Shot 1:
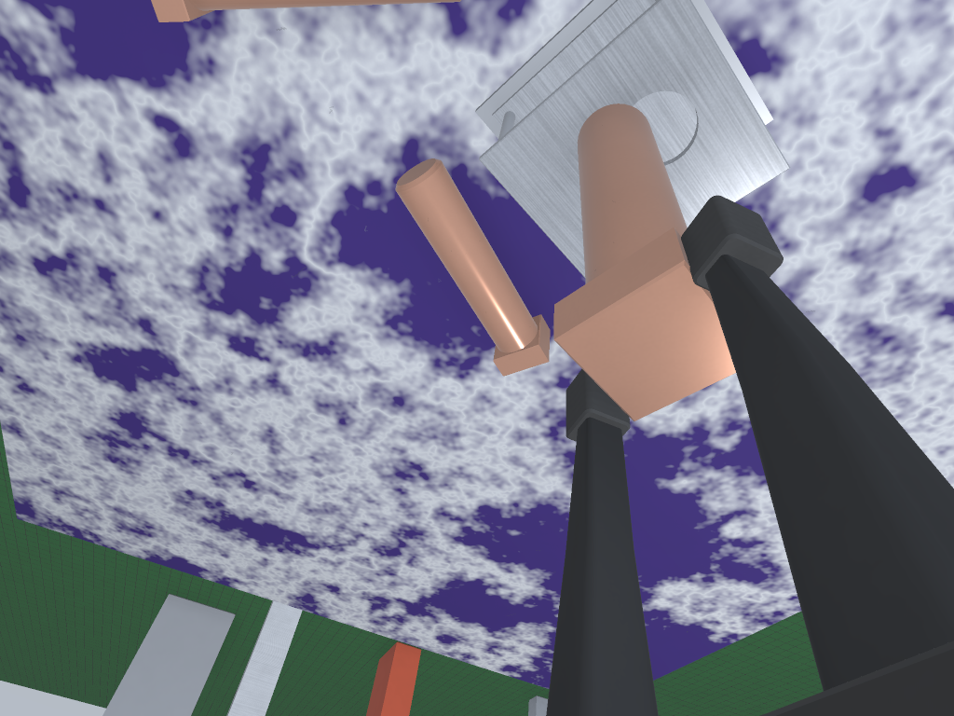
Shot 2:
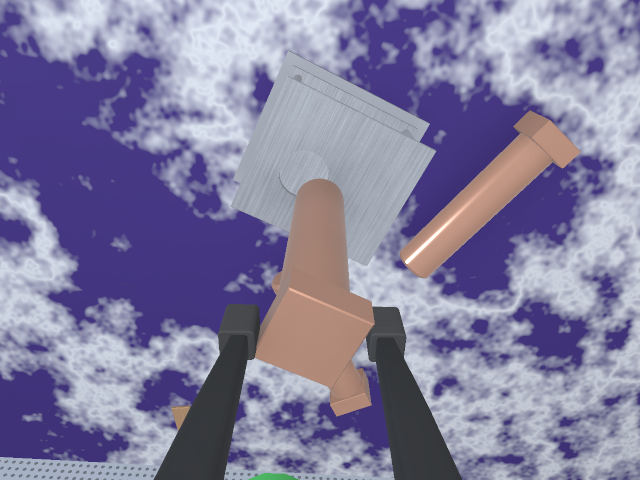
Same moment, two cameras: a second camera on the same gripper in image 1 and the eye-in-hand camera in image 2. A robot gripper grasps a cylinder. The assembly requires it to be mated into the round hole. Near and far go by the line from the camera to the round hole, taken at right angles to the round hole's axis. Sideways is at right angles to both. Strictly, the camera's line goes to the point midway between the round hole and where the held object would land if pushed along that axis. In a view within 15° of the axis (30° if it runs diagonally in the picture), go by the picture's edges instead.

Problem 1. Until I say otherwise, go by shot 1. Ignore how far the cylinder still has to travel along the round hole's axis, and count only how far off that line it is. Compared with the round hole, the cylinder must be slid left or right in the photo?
Right
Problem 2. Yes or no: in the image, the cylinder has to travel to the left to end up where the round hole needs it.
No
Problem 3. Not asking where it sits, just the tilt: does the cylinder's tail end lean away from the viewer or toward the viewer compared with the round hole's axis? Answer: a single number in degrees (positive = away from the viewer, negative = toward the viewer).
-0.9
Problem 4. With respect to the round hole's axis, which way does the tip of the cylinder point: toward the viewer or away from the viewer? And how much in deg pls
0.9° away
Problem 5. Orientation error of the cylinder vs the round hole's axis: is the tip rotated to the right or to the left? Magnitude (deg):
0.9° left
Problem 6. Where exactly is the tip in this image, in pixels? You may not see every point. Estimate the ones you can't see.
[613, 140]
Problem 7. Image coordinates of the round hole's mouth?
[659, 130]
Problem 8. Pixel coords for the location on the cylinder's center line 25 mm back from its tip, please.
[619, 167]
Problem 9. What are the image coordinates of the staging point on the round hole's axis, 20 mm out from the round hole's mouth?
[666, 152]
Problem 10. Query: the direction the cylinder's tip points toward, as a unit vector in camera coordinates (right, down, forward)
[0.11, -0.64, 0.76]
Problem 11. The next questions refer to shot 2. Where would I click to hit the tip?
[319, 200]
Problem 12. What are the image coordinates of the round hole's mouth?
[303, 174]
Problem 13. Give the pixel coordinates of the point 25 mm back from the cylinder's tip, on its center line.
[318, 219]
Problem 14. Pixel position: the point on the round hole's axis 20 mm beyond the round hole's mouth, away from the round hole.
[302, 187]
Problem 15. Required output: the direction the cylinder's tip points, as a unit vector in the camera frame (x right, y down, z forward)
[0.02, -0.43, 0.90]
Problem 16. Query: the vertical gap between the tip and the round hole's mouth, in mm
3
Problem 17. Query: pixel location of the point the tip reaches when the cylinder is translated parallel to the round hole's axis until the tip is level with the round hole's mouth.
[319, 198]
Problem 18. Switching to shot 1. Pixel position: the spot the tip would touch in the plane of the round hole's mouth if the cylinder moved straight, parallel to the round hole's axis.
[613, 137]
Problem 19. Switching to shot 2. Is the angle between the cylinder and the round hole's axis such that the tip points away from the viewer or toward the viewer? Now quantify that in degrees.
0.1° toward
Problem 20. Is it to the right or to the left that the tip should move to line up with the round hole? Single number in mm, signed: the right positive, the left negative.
-9
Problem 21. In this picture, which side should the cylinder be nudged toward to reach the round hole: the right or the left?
It should be nudged toward the left.
